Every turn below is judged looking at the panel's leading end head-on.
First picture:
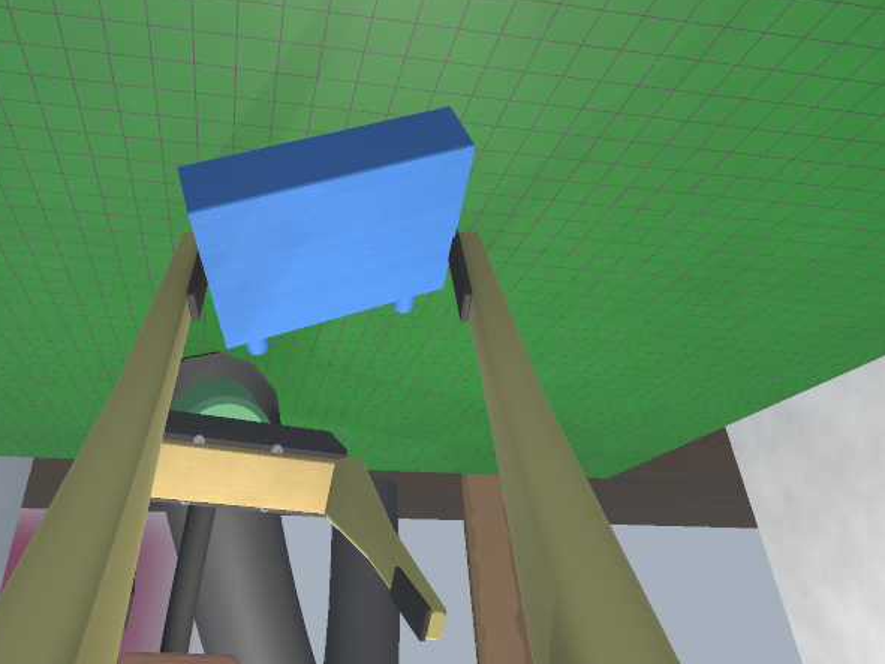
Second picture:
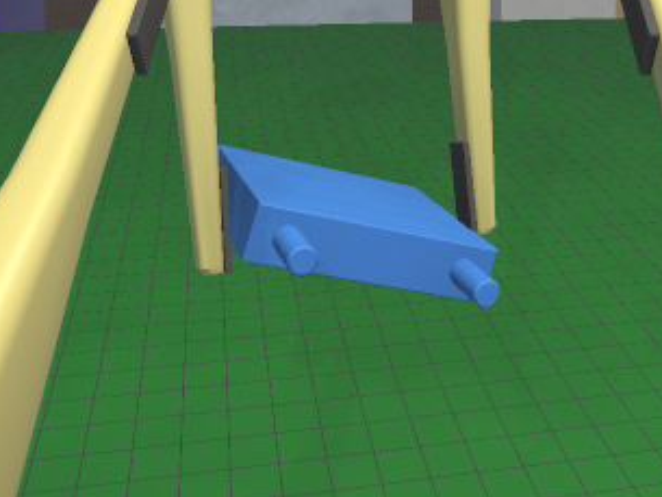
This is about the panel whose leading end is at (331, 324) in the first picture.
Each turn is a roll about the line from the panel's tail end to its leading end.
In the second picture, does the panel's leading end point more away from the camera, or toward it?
Toward
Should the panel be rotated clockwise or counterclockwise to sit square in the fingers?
Counterclockwise
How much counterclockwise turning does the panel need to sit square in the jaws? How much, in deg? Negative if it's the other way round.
18
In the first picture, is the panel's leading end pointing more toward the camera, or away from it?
Away
